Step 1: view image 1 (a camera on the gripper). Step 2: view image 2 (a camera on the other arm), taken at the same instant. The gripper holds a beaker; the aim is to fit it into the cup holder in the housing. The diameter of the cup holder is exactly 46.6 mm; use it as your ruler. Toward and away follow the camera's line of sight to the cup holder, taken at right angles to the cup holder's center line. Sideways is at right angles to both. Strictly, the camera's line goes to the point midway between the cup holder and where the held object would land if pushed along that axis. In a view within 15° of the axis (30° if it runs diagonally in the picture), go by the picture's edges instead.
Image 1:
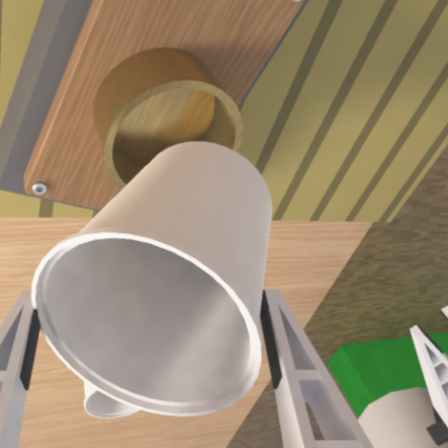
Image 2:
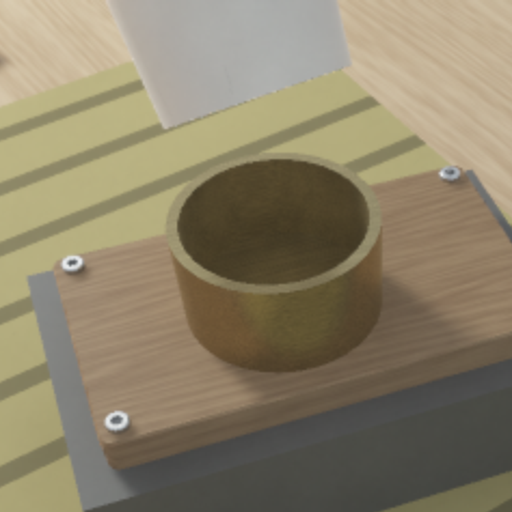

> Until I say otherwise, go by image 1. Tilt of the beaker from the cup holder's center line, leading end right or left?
Right
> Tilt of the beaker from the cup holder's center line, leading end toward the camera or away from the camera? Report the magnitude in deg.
Away, 24°
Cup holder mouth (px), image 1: x=175, y=147
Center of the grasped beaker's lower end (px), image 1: x=203, y=204
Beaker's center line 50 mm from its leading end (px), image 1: x=150, y=309
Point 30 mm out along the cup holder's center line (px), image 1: x=201, y=199
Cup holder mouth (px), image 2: x=273, y=218
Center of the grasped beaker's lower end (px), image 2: x=258, y=97
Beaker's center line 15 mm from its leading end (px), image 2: x=232, y=22
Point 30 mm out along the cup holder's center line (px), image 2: x=259, y=106
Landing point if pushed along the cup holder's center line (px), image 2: x=273, y=218
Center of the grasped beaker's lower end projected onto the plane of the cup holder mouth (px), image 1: x=175, y=147
